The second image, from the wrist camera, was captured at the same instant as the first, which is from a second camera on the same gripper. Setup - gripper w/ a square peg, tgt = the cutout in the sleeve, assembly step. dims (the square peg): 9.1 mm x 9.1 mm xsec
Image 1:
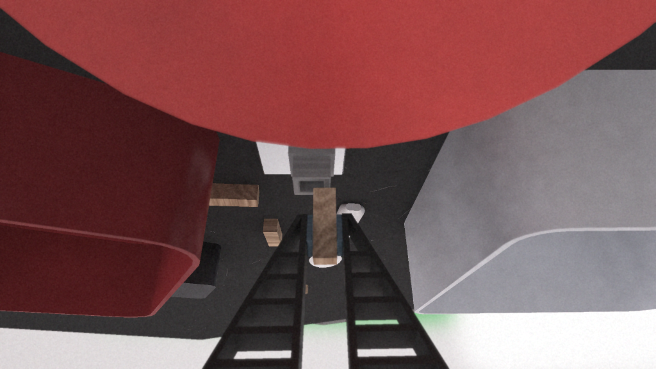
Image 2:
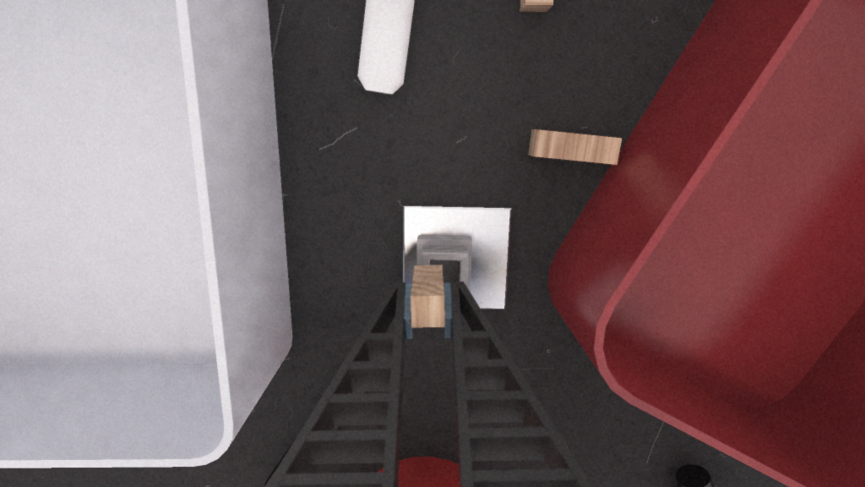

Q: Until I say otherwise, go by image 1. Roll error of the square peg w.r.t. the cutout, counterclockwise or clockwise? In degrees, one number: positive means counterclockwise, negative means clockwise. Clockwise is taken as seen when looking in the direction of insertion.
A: 2
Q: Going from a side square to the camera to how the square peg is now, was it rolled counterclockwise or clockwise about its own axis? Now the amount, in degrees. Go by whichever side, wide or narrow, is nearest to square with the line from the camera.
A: Counterclockwise, 1 degree
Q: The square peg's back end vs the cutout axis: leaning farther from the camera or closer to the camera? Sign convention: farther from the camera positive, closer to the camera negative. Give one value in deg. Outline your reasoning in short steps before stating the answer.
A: If it were straight, the square peg would be seen about 63° from end-on
It's seen about 63° from end-on
Its back end leans 63 - 63 = 0°
Answer: 0
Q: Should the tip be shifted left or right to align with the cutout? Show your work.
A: Tip at (324, 192), cutout at (311, 187)
Gap along the axis ≈ 2.7 mm
Pushed straight in, it lands at (324, 186)
Its miss has a component of 12.9 px right
Scale that way ≈ 2.35 px/mm
Offset = 12.9 / 2.35 = 5.5 mm
Answer: Left
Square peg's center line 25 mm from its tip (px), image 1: (325, 250)
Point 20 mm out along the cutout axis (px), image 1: (311, 231)
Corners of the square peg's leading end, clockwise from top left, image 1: (313, 187), (335, 187), (335, 197), (314, 197)
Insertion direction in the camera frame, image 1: [-0.01, -0.88, 0.48]
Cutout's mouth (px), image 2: (444, 275)
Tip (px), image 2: (428, 278)
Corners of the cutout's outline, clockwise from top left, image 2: (429, 260), (460, 261), (459, 290), (429, 289)
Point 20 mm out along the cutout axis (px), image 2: (446, 295)
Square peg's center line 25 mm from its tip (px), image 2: (427, 305)
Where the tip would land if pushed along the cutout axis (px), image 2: (428, 275)
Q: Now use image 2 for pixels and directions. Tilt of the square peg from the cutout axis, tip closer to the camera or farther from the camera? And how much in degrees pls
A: 0 degrees
